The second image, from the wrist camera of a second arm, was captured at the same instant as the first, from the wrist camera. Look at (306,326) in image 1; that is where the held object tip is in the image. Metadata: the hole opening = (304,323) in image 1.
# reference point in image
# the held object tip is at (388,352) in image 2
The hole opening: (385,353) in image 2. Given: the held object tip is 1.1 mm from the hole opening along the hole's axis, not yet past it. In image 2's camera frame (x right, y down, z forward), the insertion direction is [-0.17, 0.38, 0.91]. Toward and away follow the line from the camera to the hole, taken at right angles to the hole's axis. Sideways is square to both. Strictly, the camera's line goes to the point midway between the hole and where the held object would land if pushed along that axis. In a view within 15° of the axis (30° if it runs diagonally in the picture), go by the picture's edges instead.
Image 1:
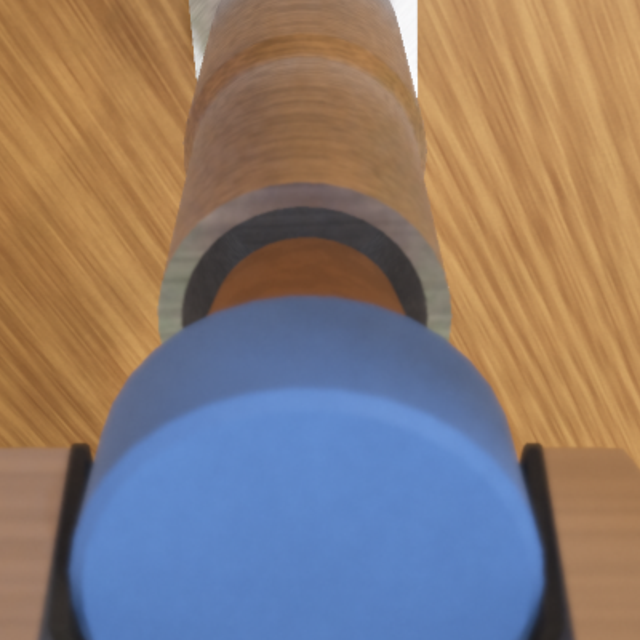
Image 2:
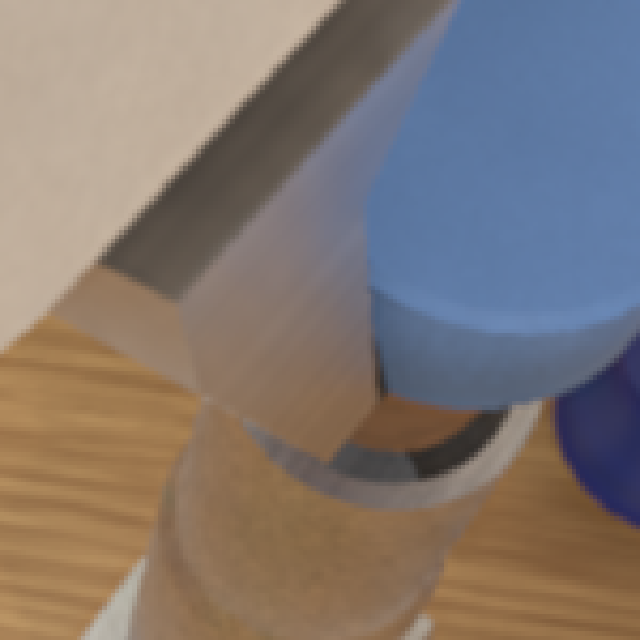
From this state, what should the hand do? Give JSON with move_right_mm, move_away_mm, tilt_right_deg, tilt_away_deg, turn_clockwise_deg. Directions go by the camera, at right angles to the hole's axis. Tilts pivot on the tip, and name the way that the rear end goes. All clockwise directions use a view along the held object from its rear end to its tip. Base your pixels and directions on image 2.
{"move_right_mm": -0.2, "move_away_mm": 0.2, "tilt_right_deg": 0, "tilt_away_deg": 0, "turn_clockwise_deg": 0}
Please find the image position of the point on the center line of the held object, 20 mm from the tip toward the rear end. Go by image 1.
(306,431)
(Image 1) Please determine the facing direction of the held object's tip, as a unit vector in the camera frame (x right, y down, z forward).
[0.00, -0.55, 0.84]
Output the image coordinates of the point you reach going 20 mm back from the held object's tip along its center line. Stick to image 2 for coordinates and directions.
(435,252)
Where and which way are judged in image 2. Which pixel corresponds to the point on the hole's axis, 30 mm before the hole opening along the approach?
(458,197)
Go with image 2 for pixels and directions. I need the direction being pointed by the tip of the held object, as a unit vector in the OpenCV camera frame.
[-0.17, 0.38, 0.91]
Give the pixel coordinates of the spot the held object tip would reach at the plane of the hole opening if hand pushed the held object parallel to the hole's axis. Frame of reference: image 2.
(386,357)
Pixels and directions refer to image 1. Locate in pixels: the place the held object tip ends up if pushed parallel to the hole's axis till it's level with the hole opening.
(306,320)
